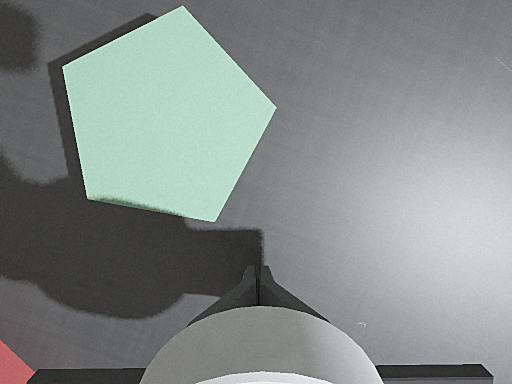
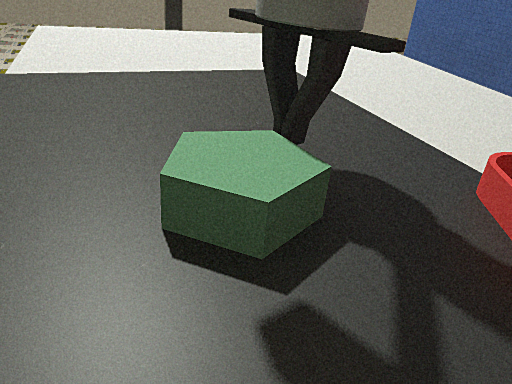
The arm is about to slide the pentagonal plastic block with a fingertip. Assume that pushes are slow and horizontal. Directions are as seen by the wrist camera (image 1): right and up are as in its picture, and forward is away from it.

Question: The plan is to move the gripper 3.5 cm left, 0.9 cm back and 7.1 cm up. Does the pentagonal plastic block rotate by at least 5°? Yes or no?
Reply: No

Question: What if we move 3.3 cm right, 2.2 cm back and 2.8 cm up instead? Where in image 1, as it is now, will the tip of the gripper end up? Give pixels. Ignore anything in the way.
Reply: (334, 236)
